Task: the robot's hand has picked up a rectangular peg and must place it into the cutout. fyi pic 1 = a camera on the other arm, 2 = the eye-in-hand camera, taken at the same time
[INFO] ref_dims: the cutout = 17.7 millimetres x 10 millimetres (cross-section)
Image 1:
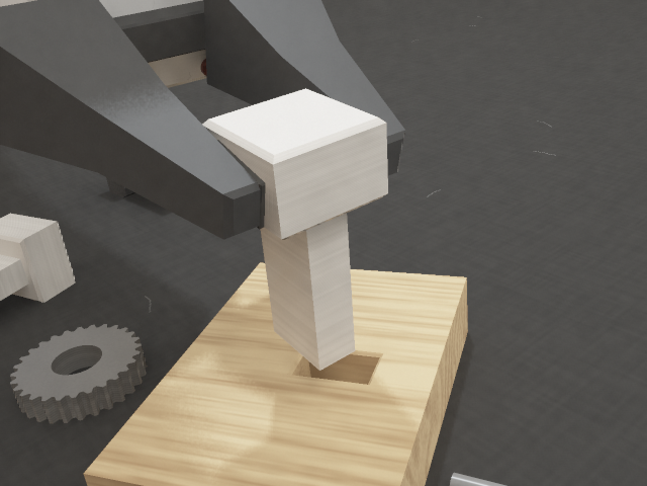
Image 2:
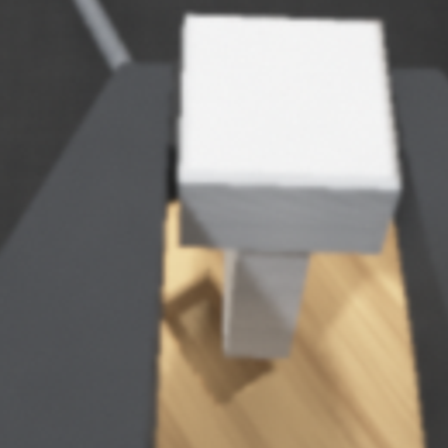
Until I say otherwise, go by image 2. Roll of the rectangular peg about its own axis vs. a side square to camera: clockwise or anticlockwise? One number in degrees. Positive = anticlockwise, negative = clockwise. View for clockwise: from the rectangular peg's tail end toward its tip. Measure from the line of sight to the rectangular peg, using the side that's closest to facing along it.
8.8
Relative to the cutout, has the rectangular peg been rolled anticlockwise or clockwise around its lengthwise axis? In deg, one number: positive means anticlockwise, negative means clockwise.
-34.7
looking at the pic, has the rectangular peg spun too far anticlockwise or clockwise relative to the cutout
clockwise
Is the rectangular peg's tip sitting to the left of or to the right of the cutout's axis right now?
Right
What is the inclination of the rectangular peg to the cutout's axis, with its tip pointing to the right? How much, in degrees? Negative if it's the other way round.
-0.7
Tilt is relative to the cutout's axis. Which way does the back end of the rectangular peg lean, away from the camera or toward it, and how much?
Away from the camera, 5.3 degrees.
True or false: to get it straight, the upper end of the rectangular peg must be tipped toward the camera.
True
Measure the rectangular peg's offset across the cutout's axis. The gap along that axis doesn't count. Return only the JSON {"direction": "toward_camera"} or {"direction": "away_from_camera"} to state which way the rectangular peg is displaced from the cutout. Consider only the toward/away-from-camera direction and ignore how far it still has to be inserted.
{"direction": "away_from_camera"}
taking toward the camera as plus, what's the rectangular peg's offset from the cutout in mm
-2.0 mm
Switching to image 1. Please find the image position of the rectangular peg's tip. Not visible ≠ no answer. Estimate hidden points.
(313, 340)
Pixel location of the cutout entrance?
(335, 363)
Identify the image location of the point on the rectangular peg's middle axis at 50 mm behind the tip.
(291, 119)
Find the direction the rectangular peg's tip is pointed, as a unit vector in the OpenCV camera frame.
[0.07, 0.85, 0.52]
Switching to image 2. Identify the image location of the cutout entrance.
(214, 336)
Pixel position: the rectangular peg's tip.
(255, 302)
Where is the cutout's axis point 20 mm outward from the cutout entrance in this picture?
(217, 283)
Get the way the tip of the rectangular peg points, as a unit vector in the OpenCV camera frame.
[-0.04, 0.68, 0.74]
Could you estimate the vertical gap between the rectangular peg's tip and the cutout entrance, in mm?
9.8 mm
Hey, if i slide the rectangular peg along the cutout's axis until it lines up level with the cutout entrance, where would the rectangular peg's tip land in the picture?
(252, 327)
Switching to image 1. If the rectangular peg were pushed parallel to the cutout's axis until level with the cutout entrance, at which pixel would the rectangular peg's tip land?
(318, 378)
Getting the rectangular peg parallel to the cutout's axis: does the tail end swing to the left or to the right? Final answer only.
Left
